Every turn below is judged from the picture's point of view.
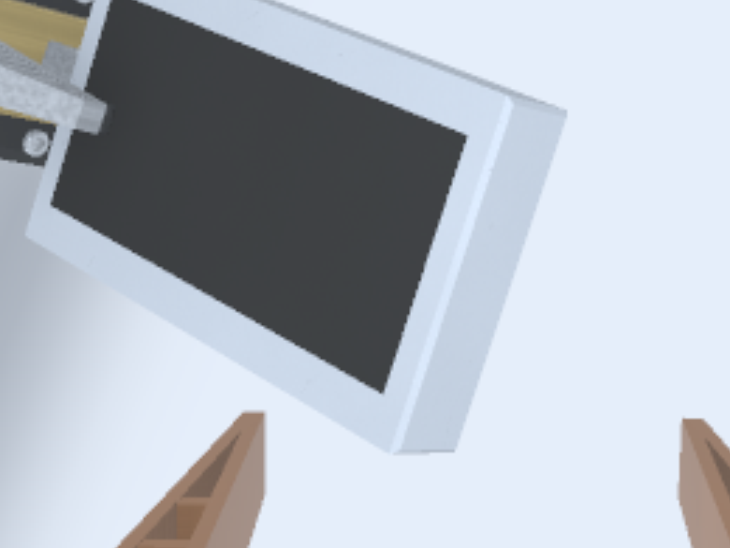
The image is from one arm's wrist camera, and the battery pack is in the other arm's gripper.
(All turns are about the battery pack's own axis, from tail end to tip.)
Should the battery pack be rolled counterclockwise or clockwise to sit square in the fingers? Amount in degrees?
1° clockwise
